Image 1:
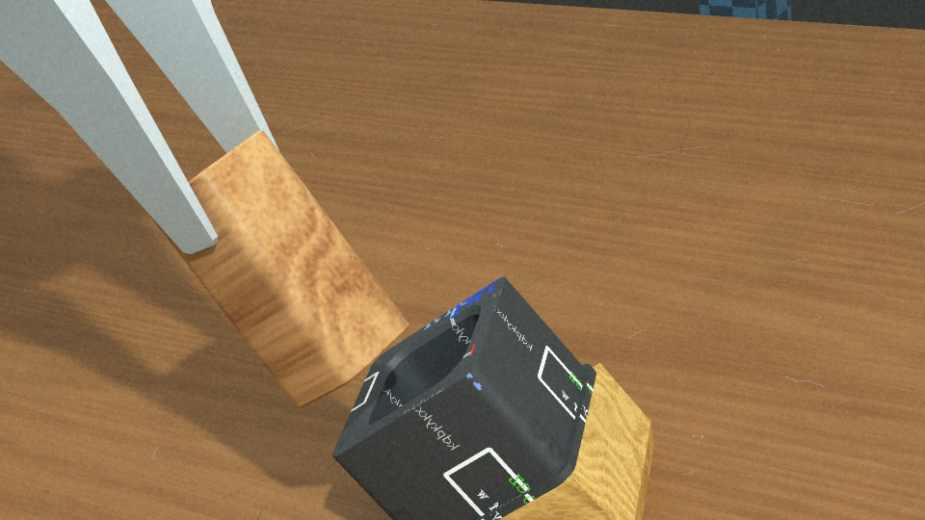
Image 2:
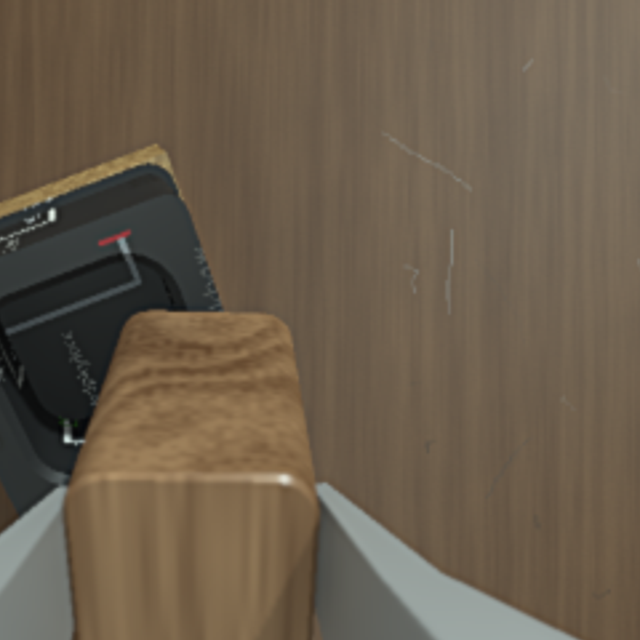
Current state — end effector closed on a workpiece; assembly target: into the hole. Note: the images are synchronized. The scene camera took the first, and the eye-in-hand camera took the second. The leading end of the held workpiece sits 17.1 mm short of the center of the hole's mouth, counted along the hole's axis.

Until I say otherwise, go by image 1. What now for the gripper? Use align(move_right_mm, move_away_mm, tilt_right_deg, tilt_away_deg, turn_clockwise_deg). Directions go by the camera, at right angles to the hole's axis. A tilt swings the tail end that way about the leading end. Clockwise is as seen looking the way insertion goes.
align(15.1, 13.1, -5, -8, -20)
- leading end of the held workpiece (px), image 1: (354, 367)
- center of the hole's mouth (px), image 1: (420, 364)
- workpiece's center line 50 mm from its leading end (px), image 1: (251, 231)
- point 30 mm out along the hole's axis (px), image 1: (356, 294)
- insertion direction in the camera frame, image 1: [0.64, 0.72, 0.27]
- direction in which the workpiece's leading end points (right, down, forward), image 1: [0.59, 0.80, 0.12]
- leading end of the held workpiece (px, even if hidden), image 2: (207, 393)
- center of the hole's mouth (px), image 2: (100, 376)
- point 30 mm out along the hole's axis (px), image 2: (107, 423)
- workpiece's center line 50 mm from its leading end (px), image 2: (198, 510)
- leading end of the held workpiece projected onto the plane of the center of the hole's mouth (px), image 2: (196, 369)
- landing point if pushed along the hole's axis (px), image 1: (392, 408)
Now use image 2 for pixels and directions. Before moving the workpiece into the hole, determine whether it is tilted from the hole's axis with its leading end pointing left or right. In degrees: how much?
right, 9.8°
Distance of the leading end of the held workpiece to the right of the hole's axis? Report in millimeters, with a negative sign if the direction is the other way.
19.6
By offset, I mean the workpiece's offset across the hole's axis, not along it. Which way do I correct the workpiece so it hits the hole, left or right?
left
